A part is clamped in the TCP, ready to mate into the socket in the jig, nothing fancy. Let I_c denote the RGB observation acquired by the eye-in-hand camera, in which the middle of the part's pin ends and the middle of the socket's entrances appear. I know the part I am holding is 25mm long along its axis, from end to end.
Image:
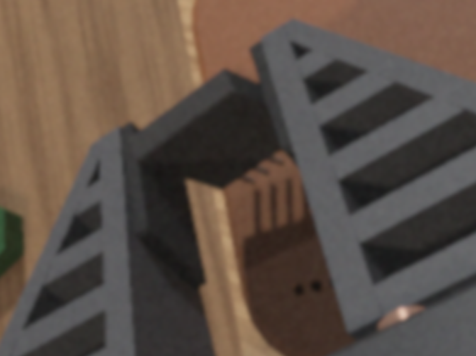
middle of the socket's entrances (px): (344, 279)
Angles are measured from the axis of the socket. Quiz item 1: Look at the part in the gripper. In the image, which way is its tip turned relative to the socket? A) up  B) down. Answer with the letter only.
A
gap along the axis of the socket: 2.0 mm
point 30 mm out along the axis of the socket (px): (244, 234)
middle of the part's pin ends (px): (288, 157)
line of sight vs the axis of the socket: 21 degrees
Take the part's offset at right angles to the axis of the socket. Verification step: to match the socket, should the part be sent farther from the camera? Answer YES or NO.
NO
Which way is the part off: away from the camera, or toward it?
away
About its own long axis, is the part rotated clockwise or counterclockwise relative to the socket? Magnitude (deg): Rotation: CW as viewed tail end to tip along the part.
14 degrees counterclockwise
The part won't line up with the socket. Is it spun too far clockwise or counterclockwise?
It's spun 14° too far counterclockwise.
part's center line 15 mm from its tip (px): (225, 133)
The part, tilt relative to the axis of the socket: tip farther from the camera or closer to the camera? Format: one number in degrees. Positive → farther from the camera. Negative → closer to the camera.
-7
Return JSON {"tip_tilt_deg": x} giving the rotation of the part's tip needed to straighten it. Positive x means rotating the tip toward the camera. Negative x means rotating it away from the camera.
{"tip_tilt_deg": -7}
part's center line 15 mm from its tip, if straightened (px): (241, 128)
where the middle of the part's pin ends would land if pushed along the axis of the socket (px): (294, 161)
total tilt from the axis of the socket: 9 degrees
